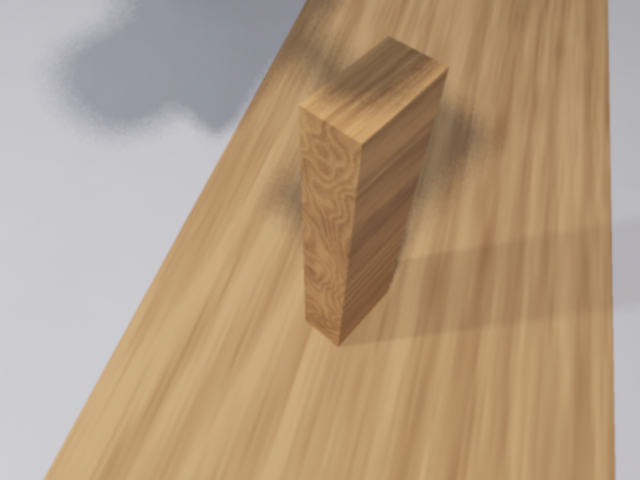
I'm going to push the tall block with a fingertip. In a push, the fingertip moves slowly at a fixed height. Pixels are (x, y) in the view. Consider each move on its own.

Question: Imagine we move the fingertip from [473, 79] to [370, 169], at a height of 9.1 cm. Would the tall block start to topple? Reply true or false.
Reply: true

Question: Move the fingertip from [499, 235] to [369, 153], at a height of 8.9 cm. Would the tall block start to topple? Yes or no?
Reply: Yes
